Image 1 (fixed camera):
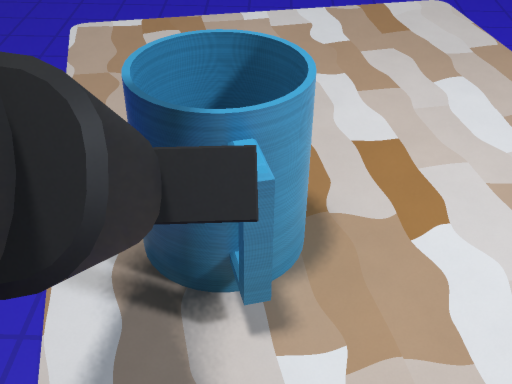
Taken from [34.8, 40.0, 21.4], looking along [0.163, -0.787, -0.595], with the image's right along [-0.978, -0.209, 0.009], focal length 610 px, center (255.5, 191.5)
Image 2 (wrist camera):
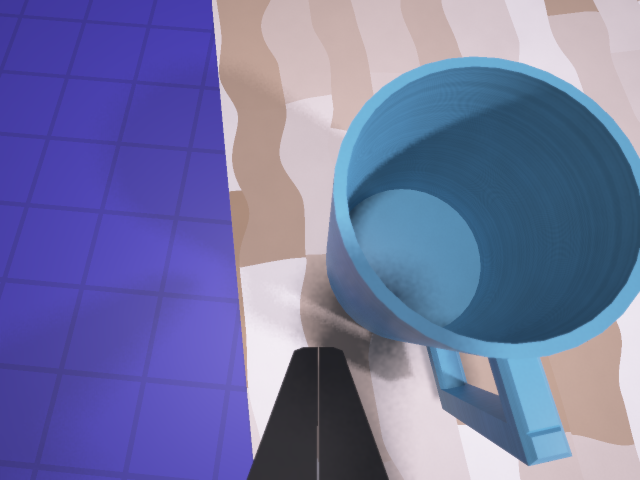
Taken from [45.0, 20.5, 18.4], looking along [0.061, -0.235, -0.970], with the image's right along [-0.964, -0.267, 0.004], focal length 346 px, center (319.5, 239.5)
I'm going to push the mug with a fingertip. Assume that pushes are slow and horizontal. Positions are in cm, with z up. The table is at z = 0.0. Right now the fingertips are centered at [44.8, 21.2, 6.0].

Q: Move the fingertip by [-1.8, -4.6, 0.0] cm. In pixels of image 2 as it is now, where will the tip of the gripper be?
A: [399, 237]

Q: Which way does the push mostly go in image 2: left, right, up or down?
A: up

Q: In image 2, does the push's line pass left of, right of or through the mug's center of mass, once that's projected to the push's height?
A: Left of it

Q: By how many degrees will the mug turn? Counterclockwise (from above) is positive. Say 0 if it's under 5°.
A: -13

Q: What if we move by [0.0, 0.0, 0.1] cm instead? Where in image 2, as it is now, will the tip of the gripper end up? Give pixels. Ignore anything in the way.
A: [318, 350]

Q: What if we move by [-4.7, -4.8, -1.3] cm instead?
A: [462, 259]

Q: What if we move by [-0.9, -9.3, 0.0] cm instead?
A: [402, 123]

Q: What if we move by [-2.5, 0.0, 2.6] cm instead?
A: [410, 383]

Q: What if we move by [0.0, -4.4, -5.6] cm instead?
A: [340, 259]

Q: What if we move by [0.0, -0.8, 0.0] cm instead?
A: [324, 327]
